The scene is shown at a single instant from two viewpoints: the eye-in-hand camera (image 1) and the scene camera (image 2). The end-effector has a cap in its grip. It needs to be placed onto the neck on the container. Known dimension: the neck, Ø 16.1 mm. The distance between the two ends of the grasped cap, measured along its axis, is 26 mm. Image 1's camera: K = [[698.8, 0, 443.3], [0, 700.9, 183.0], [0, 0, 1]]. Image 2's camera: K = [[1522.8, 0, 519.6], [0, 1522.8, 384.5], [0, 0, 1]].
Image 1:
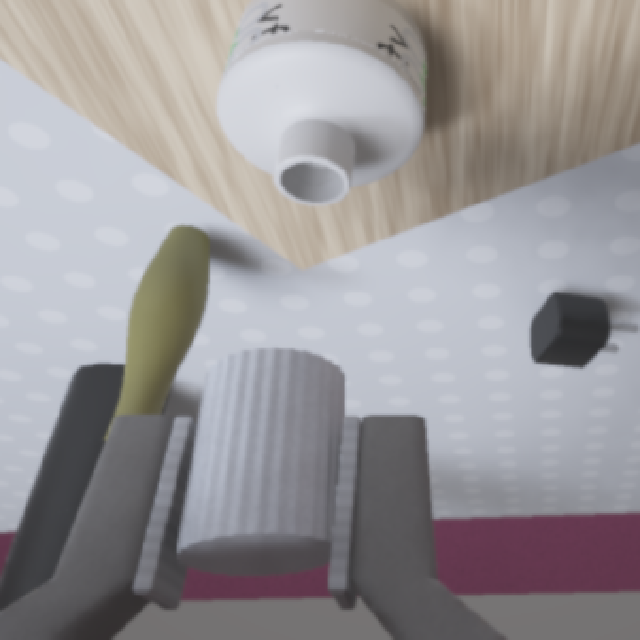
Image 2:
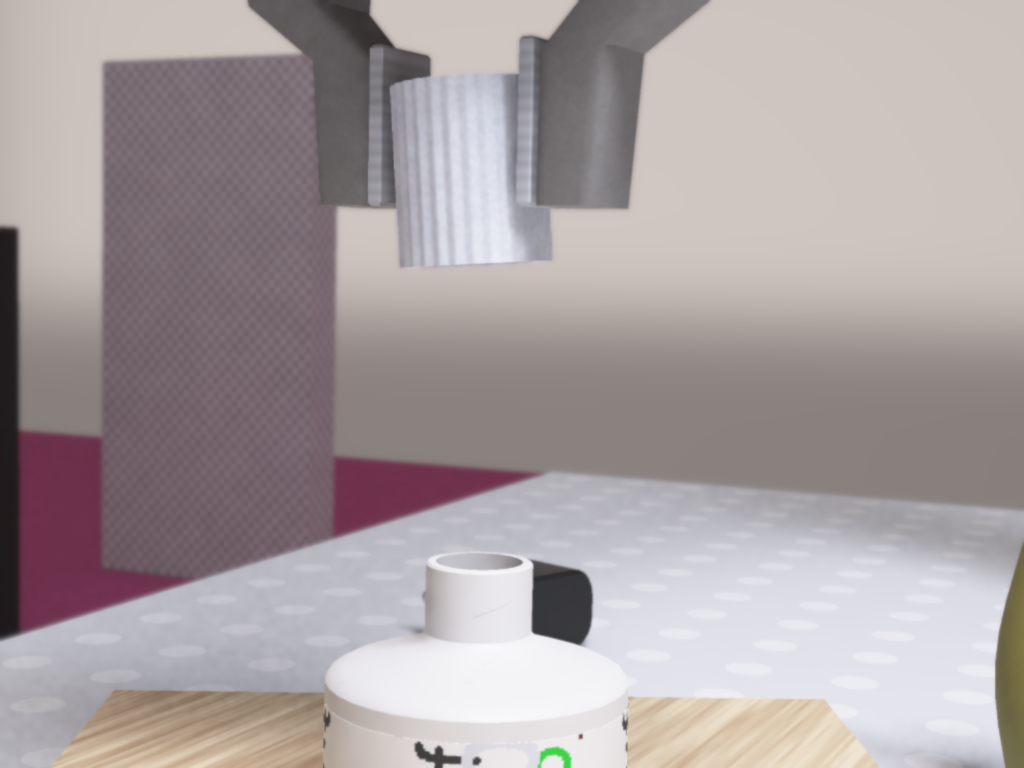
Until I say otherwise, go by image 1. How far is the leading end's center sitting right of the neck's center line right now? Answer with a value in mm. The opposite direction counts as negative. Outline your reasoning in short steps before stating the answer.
Leading end at (277,380), neck at (312,182)
Gap along the axis ≈ 44.6 mm
Pushed straight on, it lands at (310,174)
Its miss has a component of 3.5 px left
Scale that way ≈ 4.91 px/mm
Offset = 3.5 / 4.91 = 0.7 mm
Final answer: -0.7

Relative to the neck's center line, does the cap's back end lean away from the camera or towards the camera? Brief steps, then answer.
If it were straight, the cap would be seen about 67° from end-on
It's seen about 64° from end-on
Its back end leans 67 - 64 = 3° towards the camera, so its leading end points away from the camera
Final answer: Towards

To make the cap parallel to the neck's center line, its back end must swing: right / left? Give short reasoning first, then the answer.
Leading end at (277,380)
20 mm back along its center line: (265,508)
If it were straight, that would be at (256,510)
The difference has a component of 8.5 px right
At about 6.97 px/mm, that's 8.5 / 6.97 = 1.2 mm
Its back end leans asin(1.2 / 20) = 3° that way, so its leading end points left
Final answer: Left

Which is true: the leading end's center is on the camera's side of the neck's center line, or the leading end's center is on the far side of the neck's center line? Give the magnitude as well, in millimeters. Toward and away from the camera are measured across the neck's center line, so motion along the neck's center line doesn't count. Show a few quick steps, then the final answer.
Image 1: leading end at (277,380), neck at (312,182)
Image 2: leading end at (476,264), neck at (479,561)
Let g be the gap along the axis, d the offset away from image 1's camera, and s the offset to the right in image 1
s ≈ -0.7 mm
In image 1 it looks 33.0 mm out along the axis: 0.78 g + 0.63 d = 33.0
In image 2 it looks -1.4 mm across the axis (right is positive): 0.71 d - 0.7 s = -1.4
Solving: g = 44.5 mm, d = -2.7 mm
Final answer: 2.7 mm to the camera's side
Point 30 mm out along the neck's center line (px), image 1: (292,310)
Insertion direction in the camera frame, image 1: [0.00, -0.77, 0.64]
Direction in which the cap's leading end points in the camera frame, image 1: [-0.07, -0.75, 0.66]
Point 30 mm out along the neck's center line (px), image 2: (483,363)
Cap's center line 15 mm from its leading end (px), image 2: (471,162)
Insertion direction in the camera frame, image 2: [-0.02, 1.00, 0.08]
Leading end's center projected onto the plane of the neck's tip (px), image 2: (470,564)
